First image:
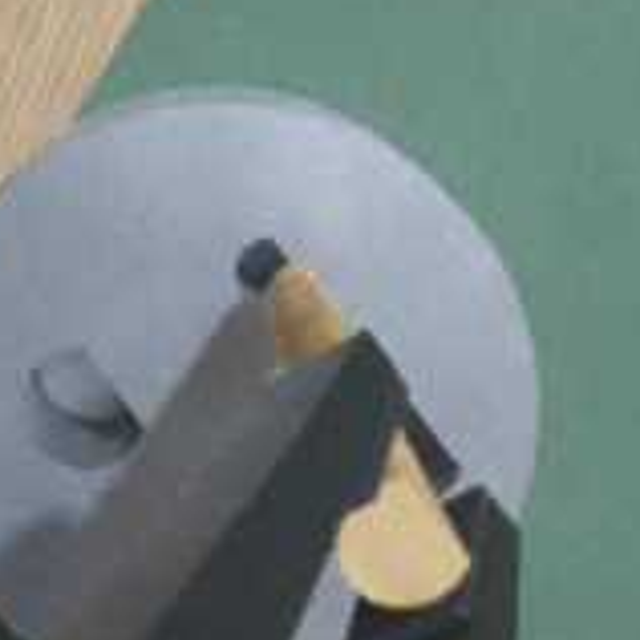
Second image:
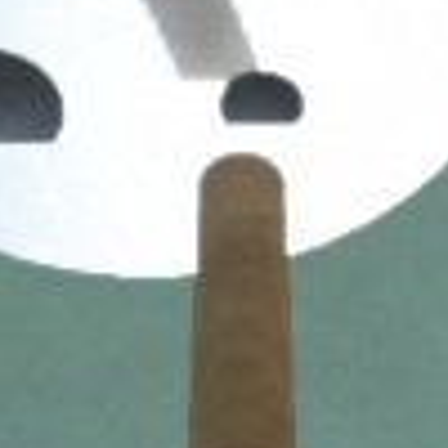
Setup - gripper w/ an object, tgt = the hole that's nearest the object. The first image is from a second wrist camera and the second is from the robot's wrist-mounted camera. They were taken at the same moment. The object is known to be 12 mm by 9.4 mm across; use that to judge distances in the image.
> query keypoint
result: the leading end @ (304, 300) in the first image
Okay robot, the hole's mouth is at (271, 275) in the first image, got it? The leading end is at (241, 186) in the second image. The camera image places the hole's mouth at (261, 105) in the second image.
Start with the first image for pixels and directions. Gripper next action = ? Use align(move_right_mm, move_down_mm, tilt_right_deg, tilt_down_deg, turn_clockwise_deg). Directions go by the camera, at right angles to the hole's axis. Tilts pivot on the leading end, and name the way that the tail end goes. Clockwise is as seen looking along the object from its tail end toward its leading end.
align(-3.8, -0.9, 0, 0, 0)
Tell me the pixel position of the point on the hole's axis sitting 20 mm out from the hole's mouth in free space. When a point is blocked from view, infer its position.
(281, 304)
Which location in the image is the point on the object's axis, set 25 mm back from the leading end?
(321, 344)
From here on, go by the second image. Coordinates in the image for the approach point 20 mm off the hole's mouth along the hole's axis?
(263, 191)
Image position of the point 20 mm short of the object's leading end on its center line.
(241, 283)
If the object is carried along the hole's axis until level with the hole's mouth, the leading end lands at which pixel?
(241, 121)
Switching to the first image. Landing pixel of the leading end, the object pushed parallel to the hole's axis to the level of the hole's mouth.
(295, 278)
